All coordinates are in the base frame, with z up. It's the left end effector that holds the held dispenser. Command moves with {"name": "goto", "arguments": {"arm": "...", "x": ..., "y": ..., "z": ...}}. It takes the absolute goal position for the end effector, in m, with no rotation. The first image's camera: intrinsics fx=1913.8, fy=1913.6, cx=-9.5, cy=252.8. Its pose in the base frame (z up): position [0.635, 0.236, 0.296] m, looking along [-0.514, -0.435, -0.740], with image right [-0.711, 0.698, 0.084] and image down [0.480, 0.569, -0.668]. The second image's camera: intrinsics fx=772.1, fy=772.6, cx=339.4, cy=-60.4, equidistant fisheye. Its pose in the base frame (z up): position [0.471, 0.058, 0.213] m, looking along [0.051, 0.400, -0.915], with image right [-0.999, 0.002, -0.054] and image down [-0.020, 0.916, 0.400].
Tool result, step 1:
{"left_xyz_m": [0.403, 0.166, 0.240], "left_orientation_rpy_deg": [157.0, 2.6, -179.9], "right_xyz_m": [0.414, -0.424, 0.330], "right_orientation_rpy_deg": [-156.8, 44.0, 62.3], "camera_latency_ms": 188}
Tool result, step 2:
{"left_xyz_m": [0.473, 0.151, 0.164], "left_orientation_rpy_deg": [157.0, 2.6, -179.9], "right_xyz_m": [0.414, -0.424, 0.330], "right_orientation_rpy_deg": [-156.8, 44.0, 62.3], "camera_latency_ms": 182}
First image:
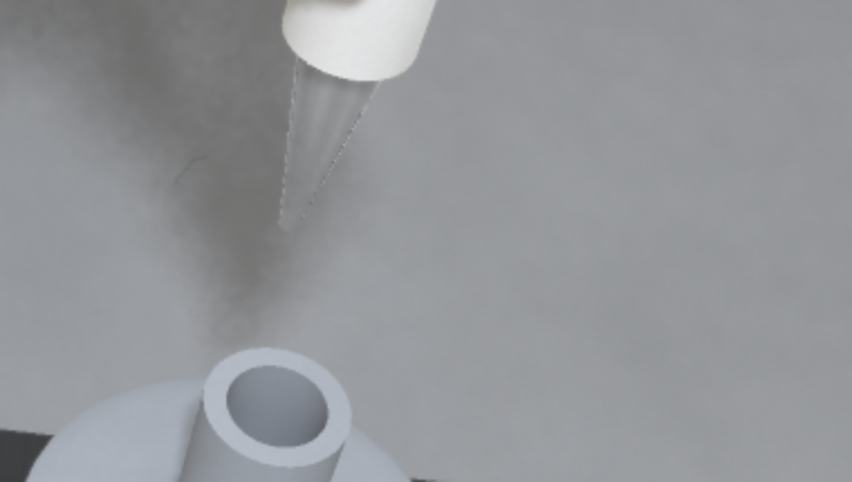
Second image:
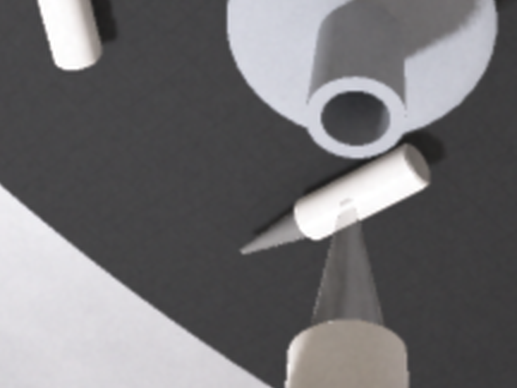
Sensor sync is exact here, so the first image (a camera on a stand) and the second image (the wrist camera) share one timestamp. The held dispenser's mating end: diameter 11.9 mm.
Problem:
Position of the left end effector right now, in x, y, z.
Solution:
[0.473, 0.151, 0.164]
